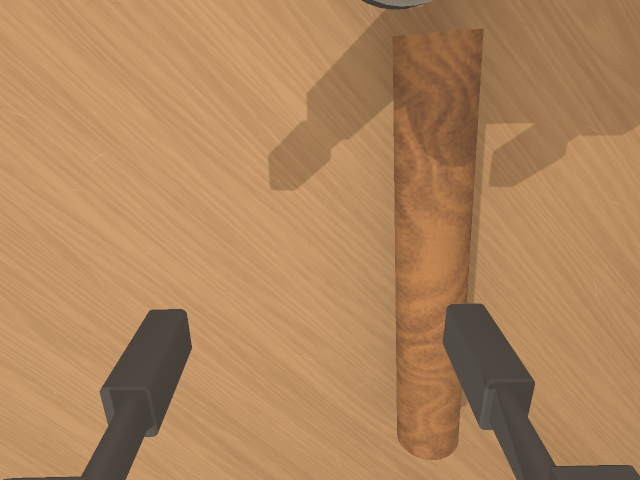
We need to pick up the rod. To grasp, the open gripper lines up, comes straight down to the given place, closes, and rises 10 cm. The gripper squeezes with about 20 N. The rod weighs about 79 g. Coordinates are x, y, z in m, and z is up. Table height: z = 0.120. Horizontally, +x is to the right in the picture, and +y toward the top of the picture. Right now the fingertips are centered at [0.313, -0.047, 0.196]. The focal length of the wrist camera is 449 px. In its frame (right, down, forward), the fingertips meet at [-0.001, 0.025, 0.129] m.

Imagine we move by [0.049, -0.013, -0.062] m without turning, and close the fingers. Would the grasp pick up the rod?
Yes.
